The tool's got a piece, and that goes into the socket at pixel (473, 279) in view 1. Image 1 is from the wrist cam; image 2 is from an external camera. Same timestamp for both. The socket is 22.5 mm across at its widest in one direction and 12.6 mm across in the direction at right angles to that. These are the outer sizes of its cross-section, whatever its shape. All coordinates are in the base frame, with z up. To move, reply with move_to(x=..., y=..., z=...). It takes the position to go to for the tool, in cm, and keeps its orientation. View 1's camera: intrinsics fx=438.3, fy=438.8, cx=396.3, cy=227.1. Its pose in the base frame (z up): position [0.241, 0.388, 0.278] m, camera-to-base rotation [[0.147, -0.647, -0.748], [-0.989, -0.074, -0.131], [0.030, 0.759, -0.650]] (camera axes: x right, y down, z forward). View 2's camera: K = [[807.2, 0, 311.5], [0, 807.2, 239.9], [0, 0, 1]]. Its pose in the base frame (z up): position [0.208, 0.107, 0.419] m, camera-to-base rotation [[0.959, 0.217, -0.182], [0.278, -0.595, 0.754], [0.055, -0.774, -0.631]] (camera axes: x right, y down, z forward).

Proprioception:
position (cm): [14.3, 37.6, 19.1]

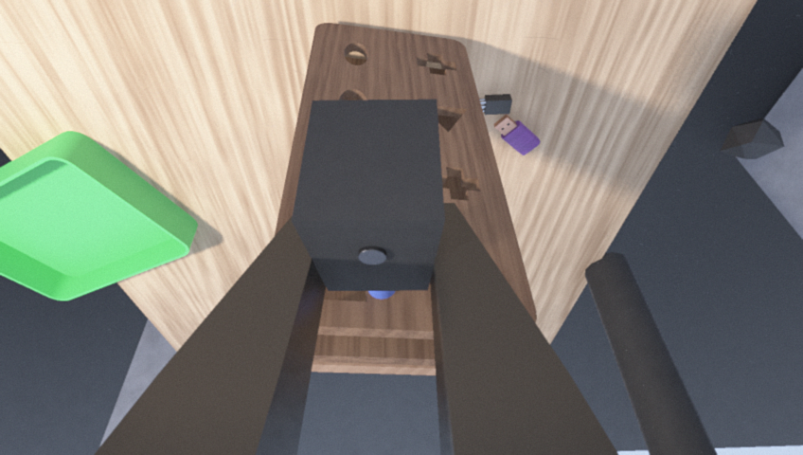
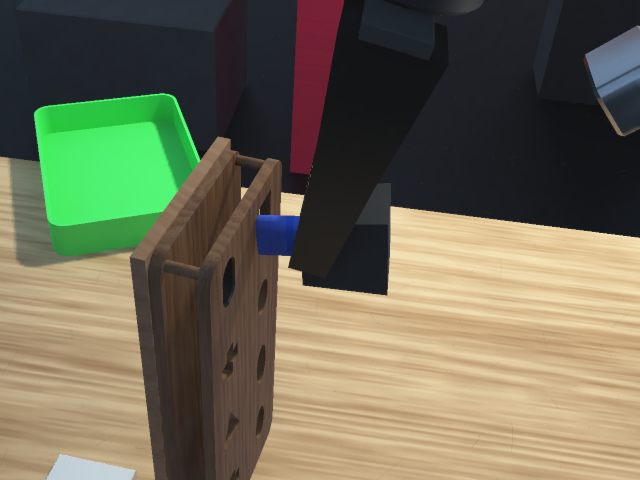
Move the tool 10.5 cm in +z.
move_to(x=14.3, y=37.6, z=29.6)

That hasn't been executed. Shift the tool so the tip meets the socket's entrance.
move_to(x=14.1, y=34.3, z=19.0)
